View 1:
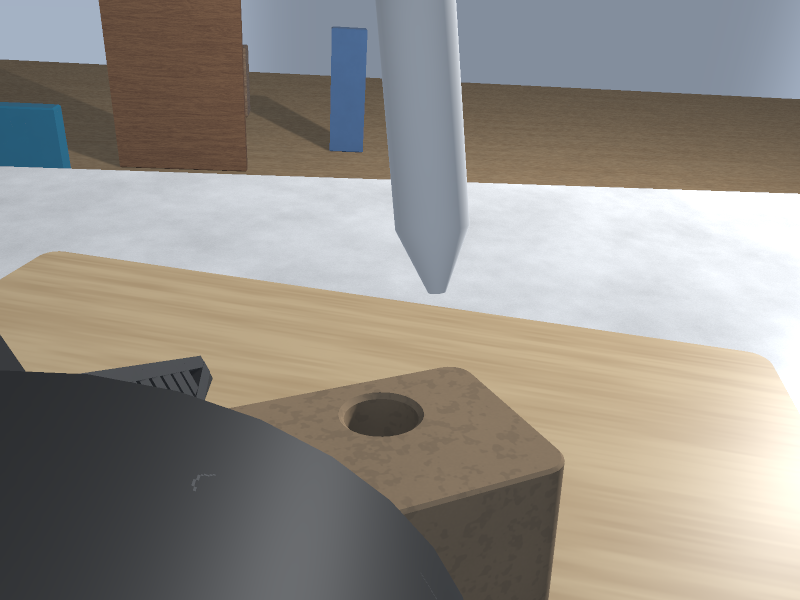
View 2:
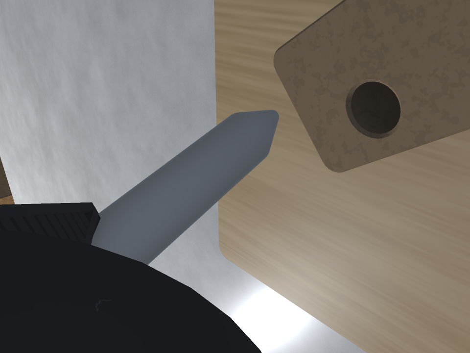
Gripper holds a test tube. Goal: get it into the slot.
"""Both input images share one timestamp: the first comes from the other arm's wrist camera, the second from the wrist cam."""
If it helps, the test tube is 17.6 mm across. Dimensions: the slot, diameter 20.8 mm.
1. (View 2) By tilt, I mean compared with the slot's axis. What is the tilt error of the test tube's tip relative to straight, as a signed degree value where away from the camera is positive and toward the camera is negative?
+2°

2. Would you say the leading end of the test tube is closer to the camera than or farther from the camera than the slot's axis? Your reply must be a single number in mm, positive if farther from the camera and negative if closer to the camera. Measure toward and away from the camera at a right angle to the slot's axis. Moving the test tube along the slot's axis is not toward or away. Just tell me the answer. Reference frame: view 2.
7.6

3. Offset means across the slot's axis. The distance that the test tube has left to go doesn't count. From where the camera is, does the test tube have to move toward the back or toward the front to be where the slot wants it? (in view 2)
front

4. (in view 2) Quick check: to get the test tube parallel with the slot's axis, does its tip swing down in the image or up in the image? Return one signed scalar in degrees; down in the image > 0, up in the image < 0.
9

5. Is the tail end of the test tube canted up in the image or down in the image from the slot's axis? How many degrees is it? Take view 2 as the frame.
down, 9 deg
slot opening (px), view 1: [381, 413]
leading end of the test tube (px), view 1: [436, 291]
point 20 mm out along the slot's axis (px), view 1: [381, 347]
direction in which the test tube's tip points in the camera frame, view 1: [0.09, 0.97, 0.24]
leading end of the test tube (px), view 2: [273, 115]
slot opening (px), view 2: [372, 109]
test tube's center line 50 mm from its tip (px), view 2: [175, 196]
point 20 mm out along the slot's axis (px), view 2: [344, 127]
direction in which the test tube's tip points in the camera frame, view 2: [0.59, -0.52, 0.62]
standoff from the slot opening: 40.1 mm
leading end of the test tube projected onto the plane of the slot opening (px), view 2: [338, 82]
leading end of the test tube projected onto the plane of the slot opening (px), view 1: [431, 434]

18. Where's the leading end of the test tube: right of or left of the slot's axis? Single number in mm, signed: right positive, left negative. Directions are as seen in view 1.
13.8

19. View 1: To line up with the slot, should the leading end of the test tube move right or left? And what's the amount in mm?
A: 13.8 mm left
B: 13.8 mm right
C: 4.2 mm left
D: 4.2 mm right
A

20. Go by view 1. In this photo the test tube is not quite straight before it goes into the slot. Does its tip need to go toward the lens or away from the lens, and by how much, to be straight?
Away from the lens, 7°

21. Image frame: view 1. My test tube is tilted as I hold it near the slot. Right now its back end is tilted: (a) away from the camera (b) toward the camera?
a
